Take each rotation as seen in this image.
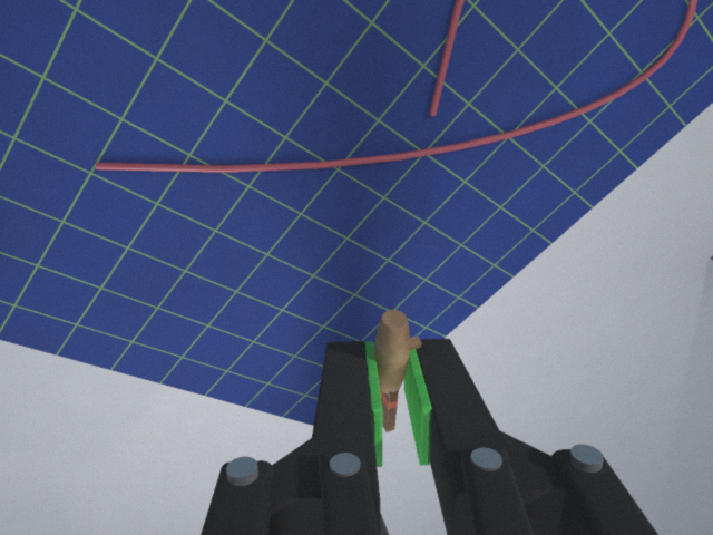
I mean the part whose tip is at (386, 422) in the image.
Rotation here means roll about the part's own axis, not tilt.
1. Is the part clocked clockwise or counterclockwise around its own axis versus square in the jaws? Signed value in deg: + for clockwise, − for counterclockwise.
-19
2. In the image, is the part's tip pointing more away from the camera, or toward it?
Away
